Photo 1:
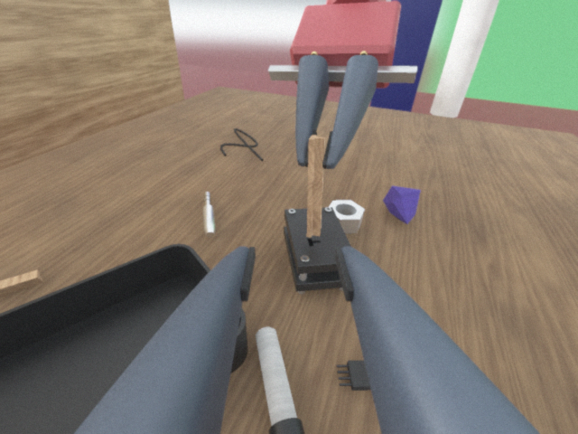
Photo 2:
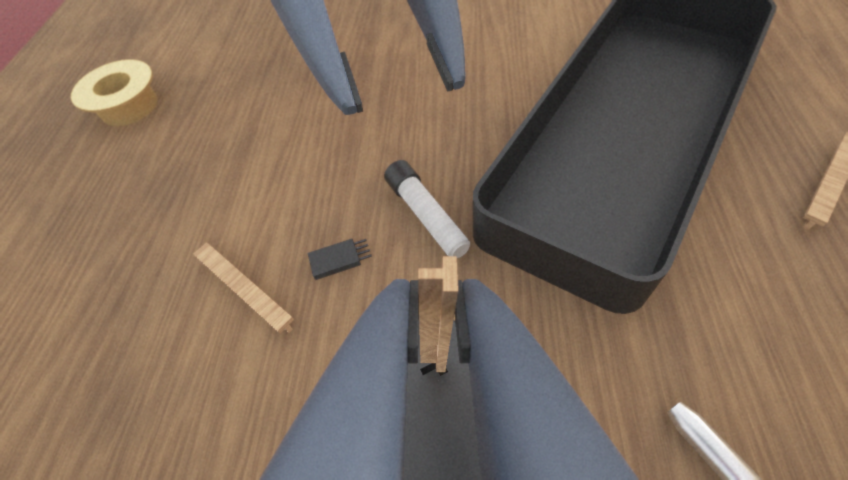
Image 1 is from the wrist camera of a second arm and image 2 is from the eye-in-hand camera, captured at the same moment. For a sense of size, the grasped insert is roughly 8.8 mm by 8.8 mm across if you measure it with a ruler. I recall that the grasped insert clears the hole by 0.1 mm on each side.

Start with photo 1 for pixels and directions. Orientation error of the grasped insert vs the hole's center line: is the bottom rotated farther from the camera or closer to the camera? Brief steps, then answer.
If it were straight, the grasped insert would be seen about 51° from end-on
It's seen about 55° from end-on
Its upper end leans 55 - 51 = 4° farther from the camera, so its bottom points closer to the camera
Final answer: Closer
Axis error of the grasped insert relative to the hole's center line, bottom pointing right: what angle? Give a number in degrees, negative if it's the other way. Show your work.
Bottom at (314, 234)
50 mm back along its center line: (316, 169)
If it were straight, that would be at (321, 171)
The difference has a component of 5.7 px left
At about 1.6 px/mm, that's 5.7 / 1.6 = 3.6 mm
Its upper end leans asin(3.6 / 50) = 4° that way, so its bottom points right
Final answer: 4
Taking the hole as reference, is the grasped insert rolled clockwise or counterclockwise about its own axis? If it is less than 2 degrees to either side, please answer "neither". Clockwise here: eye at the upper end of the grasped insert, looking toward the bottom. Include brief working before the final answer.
Across its bottom, its midline runs from (308, 233) to (320, 235)
Matched to the hole, that would run from (308, 235) to (320, 233)
So it's rolled about 26° clockwise
Final answer: Clockwise
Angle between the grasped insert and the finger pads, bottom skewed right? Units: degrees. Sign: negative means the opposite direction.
0
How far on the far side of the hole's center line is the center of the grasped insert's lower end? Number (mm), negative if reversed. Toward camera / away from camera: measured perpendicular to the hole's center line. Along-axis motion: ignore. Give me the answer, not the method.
-0.2
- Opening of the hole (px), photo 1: (314, 241)
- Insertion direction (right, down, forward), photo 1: [-0.04, 0.80, 0.59]
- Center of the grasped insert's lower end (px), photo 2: (432, 359)
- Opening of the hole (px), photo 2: (432, 366)
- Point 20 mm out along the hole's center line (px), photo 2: (428, 347)
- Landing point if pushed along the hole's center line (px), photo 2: (433, 366)
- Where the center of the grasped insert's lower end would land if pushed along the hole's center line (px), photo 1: (313, 241)
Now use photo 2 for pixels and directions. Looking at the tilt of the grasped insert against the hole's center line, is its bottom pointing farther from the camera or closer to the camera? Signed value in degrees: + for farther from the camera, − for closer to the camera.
4
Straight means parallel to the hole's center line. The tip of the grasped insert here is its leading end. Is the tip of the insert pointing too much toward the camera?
No
